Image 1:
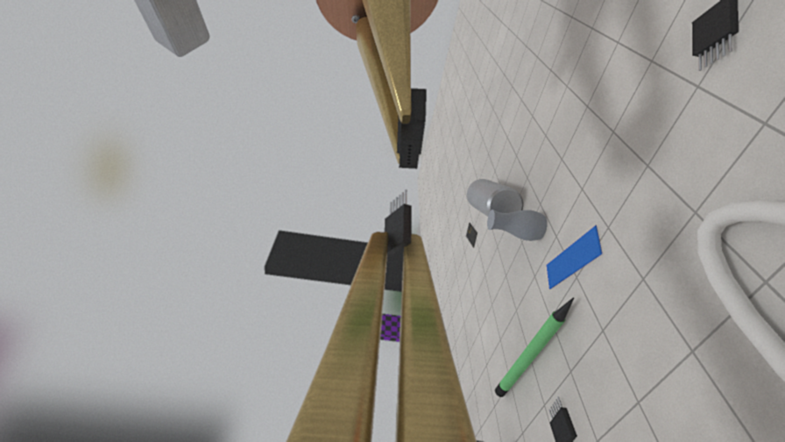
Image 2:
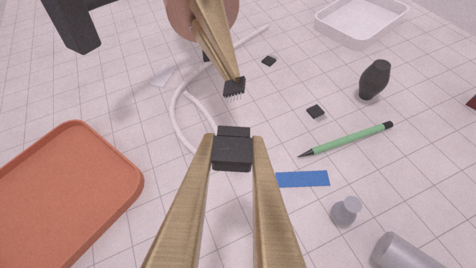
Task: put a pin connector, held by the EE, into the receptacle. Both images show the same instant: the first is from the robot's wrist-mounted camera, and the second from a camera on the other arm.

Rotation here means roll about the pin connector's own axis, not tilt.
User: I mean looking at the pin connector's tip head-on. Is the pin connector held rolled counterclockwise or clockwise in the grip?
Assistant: Counterclockwise
